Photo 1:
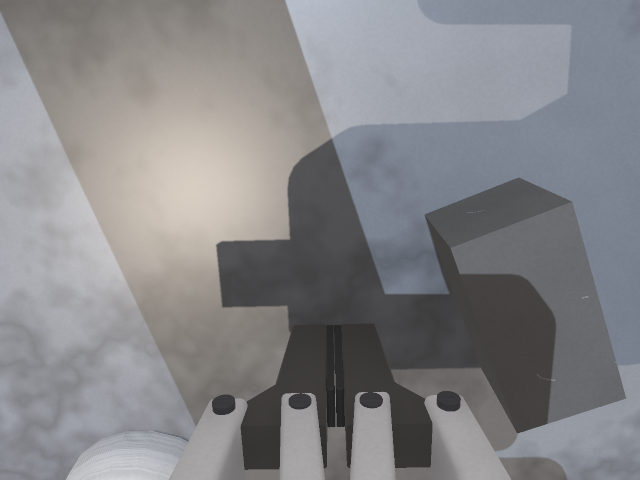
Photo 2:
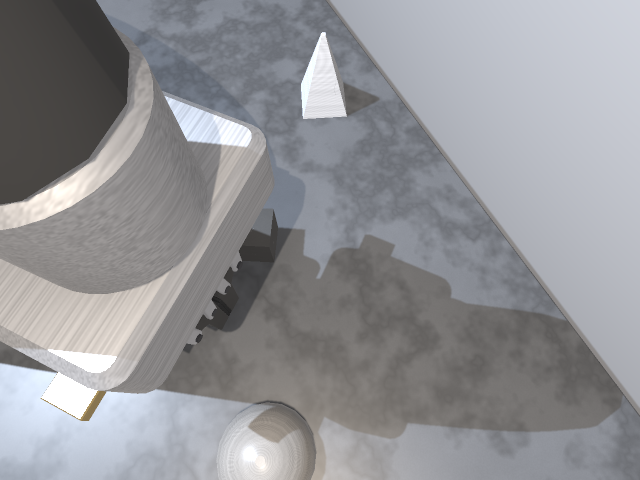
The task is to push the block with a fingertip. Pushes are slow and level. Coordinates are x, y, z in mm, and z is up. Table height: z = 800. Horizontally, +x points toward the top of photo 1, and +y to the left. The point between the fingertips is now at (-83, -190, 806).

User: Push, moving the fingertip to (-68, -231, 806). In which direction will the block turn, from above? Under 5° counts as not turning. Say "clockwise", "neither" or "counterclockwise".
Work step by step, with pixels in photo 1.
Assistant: The push goes from (334, 341) to (488, 293).
In photo 1, it goes mostly right.
The center of mass is at (518, 299). Projected to the push's height, it's at (506, 287).
The push's line passes through the center of mass.
Pushing right, through the center of mass, slides it with almost no turn.
Answer: neither
